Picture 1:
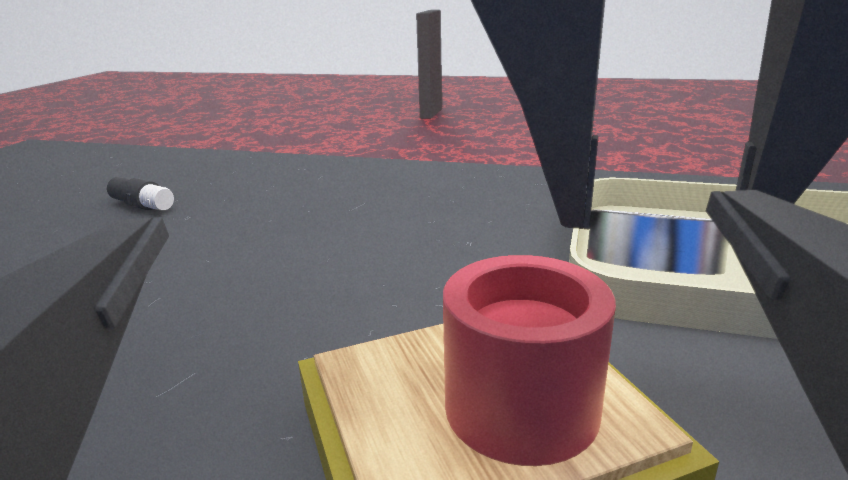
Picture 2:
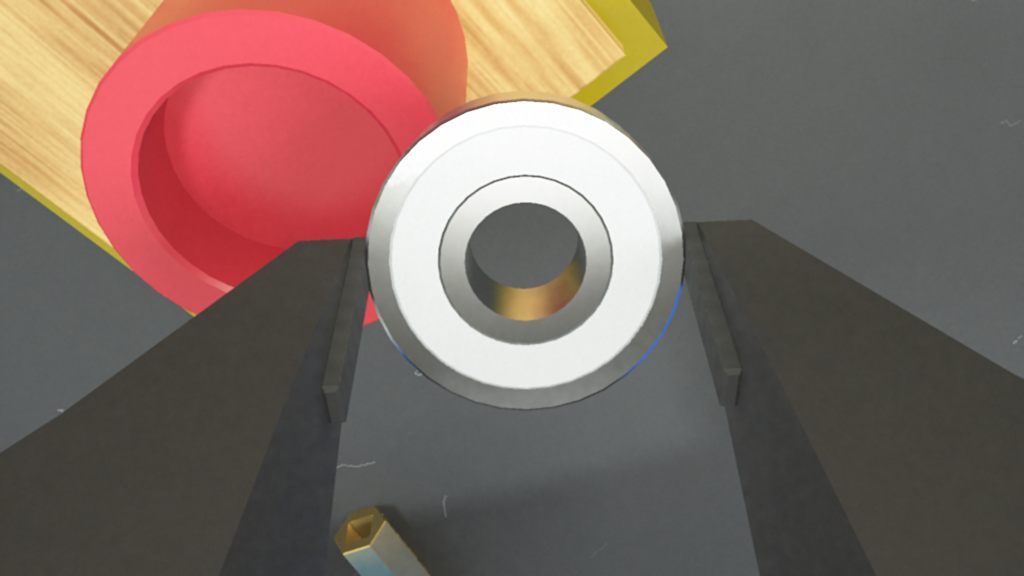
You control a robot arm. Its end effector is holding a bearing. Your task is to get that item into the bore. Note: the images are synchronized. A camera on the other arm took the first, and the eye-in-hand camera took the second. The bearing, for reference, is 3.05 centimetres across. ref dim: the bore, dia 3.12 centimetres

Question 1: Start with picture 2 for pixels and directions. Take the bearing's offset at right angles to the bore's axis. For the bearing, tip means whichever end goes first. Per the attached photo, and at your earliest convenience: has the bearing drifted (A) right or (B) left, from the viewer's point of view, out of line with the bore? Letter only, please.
A
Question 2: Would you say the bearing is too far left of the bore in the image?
No
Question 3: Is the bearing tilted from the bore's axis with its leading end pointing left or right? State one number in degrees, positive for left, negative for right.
-5
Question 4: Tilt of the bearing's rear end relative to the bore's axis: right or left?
Left
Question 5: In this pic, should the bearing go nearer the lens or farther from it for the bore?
Farther
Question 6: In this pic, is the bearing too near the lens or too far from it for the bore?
Too near
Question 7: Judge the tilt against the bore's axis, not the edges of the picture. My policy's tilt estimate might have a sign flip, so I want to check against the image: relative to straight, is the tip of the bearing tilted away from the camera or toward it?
The tip is tilted away from the camera.
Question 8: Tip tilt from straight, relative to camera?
20° away from the camera.
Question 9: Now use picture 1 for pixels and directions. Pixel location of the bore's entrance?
(527, 292)
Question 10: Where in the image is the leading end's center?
(652, 263)
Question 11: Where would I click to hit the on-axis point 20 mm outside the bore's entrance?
(530, 221)
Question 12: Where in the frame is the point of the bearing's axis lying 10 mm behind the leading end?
(657, 221)
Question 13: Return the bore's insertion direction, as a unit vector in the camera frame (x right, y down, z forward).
[0.03, 0.91, 0.42]
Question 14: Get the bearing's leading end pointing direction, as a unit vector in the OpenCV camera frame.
[-0.08, 0.99, 0.09]
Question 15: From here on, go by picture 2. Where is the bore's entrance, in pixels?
(273, 194)
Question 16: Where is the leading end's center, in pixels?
(523, 236)
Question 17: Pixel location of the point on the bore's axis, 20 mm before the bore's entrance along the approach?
(236, 295)
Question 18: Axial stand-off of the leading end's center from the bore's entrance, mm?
11.8 mm
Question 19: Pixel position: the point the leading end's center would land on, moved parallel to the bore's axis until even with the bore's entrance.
(521, 180)
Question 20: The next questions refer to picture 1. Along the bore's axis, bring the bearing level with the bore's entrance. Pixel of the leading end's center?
(646, 306)
